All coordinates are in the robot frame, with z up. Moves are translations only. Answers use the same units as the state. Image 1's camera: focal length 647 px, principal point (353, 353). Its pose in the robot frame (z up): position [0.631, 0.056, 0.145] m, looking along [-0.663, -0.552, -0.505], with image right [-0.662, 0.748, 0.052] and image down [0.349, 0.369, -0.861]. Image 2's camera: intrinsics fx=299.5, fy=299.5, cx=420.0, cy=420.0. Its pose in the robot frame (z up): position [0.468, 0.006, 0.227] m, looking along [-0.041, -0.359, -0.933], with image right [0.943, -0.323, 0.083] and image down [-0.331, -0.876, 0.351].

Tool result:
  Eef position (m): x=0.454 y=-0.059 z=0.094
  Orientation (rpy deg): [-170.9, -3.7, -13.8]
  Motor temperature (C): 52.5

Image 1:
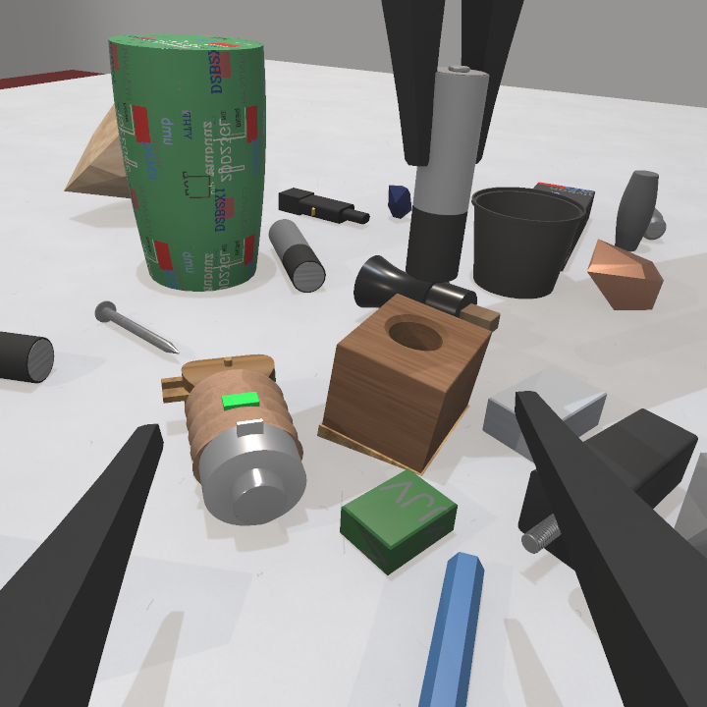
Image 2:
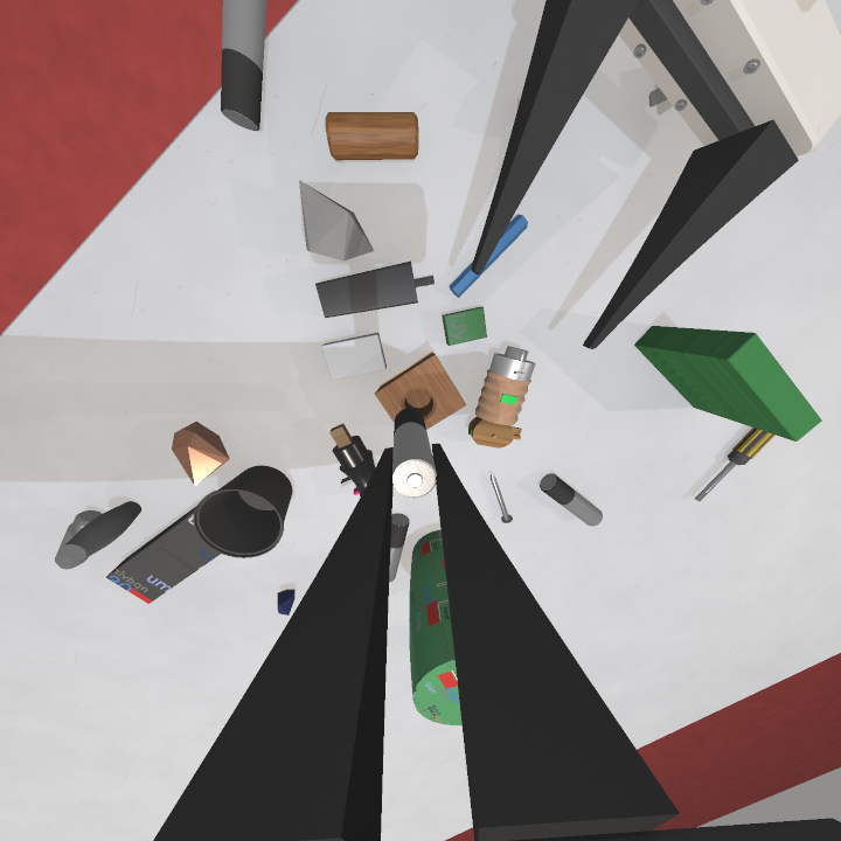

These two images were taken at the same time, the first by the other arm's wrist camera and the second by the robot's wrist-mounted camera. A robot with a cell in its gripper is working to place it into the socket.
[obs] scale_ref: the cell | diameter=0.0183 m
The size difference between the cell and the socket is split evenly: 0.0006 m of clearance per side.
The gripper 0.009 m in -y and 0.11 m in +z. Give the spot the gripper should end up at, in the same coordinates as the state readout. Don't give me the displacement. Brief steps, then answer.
Now at x=0.454 y=-0.059 z=0.094
Move by x=0.000 y=-0.009 z=0.110
x: 0.454 + 0.000 = 0.454
y: -0.059 - 0.009 = -0.068
z: 0.094 + 0.110 = 0.204
=> x=0.454 y=-0.068 z=0.204

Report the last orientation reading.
[-170.9, -3.7, -13.8]
